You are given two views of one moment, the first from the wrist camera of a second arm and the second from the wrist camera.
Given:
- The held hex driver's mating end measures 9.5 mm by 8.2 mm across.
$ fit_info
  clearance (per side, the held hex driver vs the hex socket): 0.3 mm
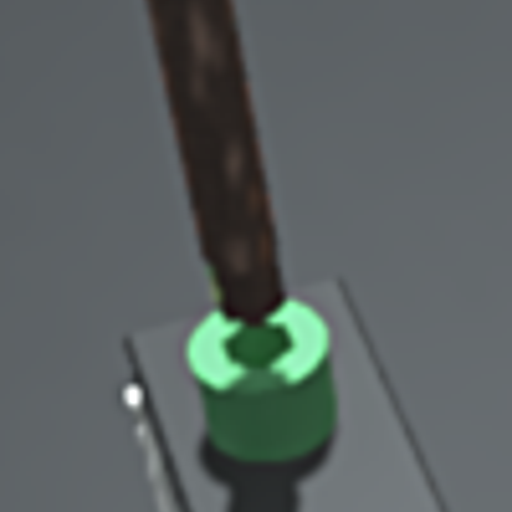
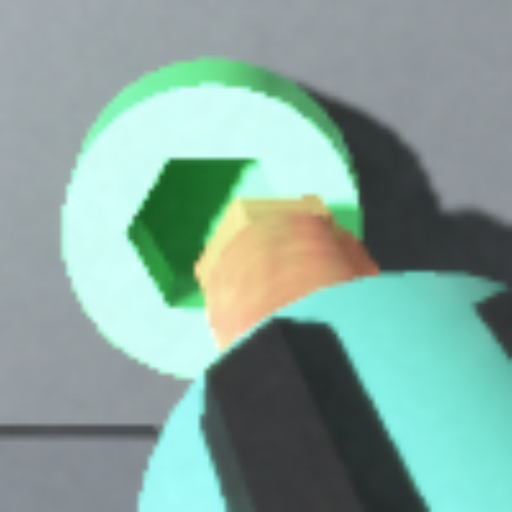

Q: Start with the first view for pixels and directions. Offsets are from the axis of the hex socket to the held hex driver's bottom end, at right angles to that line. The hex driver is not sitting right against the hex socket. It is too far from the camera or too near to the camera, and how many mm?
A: Too near to the camera, by 4 mm.

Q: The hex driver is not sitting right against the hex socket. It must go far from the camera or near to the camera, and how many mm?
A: Far from the camera, by 4 mm.

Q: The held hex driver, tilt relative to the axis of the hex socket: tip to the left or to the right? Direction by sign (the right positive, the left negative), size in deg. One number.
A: 0

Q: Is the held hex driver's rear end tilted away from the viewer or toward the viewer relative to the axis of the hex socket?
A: toward

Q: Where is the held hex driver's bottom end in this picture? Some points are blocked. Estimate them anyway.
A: [251, 305]

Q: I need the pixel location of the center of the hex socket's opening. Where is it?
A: [258, 344]

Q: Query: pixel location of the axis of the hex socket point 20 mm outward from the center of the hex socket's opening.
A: [231, 221]

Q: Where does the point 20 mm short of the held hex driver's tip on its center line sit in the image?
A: [226, 184]

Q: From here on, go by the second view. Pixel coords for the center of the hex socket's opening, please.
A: [212, 233]

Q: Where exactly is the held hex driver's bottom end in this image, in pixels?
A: [277, 266]

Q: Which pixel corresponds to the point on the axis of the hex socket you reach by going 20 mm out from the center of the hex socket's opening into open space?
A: [207, 294]

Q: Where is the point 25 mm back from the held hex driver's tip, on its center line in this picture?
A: [319, 351]

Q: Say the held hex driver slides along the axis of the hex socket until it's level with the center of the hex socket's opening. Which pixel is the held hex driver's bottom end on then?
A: [277, 238]

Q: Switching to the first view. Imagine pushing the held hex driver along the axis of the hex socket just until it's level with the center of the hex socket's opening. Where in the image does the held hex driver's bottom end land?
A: [263, 363]
